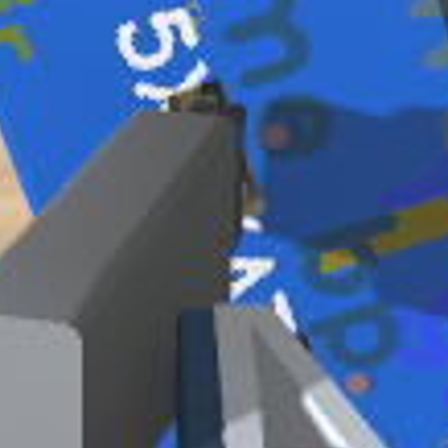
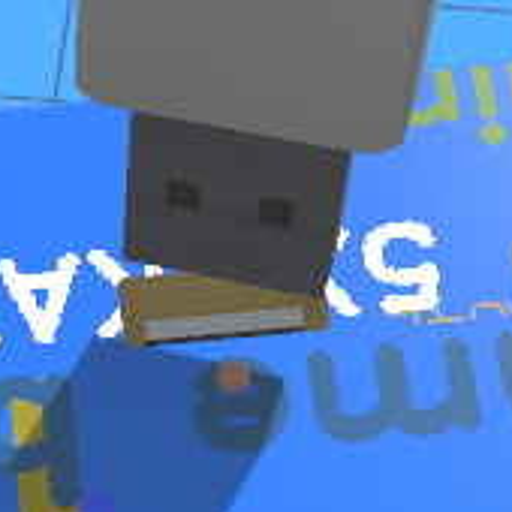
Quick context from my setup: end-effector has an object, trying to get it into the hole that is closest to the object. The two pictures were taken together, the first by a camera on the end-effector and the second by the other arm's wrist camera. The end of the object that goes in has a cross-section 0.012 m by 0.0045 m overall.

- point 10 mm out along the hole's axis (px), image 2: (230, 204)
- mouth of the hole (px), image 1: (216, 154)

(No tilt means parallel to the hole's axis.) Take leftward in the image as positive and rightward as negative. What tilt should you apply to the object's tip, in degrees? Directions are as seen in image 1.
15°
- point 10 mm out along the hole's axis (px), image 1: (218, 193)
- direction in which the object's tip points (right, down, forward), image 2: [-0.02, 0.60, 0.80]

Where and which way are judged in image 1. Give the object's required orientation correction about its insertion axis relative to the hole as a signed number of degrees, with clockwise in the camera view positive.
-20°

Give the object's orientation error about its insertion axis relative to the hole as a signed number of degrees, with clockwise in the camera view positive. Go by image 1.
20°
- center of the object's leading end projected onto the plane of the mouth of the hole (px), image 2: (225, 304)
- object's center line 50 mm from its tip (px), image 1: (23, 437)
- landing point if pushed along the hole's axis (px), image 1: (216, 153)

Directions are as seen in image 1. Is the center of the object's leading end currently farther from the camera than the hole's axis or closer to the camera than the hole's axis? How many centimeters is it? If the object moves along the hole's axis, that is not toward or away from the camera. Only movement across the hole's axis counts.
closer, 0.01 cm
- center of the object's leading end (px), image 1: (218, 171)
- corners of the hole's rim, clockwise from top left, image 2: (116, 278), (320, 259), (331, 329), (124, 348)
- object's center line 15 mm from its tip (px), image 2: (253, 37)
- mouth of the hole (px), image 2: (223, 303)
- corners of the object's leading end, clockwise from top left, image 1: (193, 99), (247, 104), (241, 242), (190, 236)
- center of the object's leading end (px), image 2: (229, 257)

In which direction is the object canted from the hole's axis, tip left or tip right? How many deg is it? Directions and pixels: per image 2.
left, 1 deg
